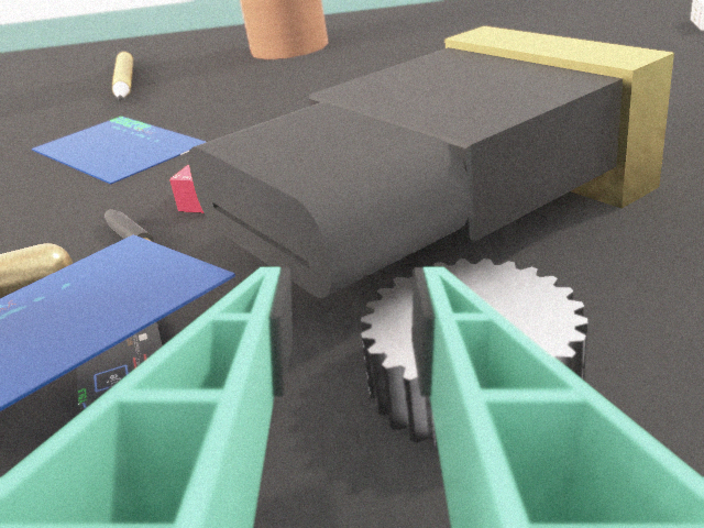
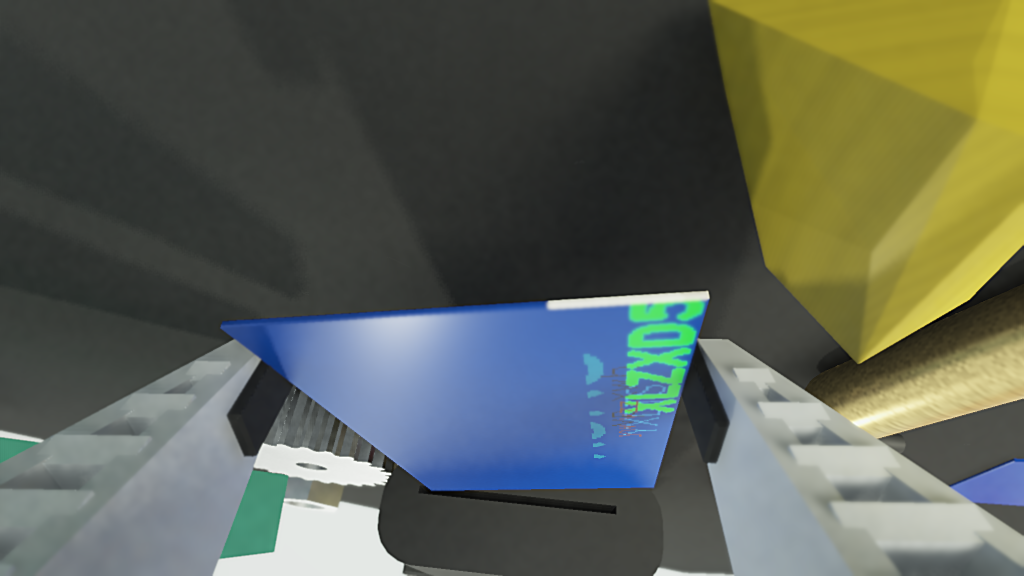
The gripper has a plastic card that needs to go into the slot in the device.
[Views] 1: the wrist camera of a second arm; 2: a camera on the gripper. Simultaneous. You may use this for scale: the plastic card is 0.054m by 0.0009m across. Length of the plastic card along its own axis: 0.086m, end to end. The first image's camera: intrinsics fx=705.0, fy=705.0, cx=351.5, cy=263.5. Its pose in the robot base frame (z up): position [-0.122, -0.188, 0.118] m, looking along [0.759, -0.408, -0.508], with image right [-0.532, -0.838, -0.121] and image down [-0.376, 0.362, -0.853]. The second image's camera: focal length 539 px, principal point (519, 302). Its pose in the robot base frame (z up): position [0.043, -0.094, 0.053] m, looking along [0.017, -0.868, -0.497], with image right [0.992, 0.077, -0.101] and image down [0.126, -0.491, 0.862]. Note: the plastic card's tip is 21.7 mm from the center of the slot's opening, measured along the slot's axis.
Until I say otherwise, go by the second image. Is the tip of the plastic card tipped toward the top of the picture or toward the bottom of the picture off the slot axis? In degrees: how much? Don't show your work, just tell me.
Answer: 1 deg down
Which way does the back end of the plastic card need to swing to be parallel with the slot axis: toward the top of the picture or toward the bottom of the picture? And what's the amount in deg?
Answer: 1 deg down
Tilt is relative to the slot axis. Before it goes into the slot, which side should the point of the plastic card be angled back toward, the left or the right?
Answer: It should be angled back toward the left.
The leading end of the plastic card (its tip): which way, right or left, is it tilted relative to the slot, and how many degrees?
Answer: Right, 8°
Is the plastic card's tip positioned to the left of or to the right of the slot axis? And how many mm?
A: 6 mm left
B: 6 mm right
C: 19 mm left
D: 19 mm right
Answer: B
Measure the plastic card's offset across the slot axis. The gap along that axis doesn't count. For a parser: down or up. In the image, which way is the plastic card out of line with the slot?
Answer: down
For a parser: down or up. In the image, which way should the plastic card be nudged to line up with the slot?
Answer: up
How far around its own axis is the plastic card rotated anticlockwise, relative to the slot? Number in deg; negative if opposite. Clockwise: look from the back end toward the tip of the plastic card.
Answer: 5
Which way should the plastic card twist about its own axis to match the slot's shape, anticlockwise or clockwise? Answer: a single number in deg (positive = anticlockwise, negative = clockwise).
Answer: -5
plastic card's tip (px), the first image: (180, 253)
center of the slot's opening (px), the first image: (256, 232)
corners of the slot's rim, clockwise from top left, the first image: (212, 202), (308, 261), (309, 269), (214, 208)
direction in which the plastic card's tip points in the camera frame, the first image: [0.70, -0.44, 0.56]
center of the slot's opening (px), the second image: (516, 499)
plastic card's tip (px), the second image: (539, 487)
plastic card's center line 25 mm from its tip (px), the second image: (525, 460)
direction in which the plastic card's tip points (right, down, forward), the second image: [0.15, 0.51, 0.85]
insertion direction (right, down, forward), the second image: [0.00, 0.50, 0.87]
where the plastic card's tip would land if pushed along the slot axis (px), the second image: (537, 503)
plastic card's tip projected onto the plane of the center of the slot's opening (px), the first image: (246, 225)
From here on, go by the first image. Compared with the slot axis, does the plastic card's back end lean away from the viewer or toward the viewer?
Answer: toward
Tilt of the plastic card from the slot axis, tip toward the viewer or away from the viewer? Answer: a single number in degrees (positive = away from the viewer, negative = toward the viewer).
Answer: 7
